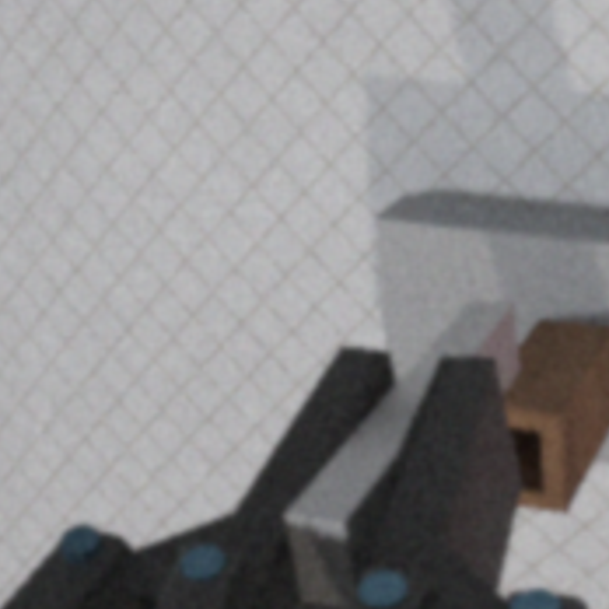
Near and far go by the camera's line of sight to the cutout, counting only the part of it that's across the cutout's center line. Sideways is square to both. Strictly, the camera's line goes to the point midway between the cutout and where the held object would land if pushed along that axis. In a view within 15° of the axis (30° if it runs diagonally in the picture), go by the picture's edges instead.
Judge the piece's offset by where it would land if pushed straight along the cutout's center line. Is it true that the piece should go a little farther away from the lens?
Yes
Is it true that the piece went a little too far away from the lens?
No
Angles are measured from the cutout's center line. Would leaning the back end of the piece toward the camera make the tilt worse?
Yes
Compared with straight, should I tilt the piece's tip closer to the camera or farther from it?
Closer to the camera.
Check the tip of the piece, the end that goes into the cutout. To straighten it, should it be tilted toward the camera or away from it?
Toward the camera
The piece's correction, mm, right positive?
13.6 mm
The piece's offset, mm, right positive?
-13.6 mm
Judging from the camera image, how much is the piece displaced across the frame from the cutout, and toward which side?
13.6 mm toward the left
